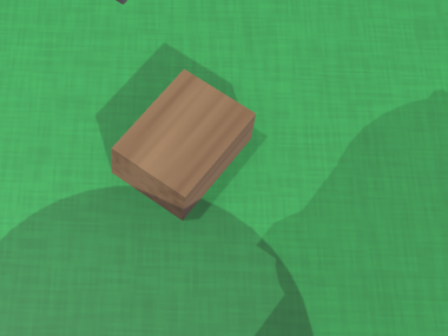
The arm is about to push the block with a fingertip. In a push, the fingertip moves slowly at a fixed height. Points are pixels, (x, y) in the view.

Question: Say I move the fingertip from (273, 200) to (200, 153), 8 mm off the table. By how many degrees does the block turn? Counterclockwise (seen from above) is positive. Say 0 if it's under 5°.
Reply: 0

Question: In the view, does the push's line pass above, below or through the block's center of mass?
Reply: Through it

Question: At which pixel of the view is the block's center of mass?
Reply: (183, 143)

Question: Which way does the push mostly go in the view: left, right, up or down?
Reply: left
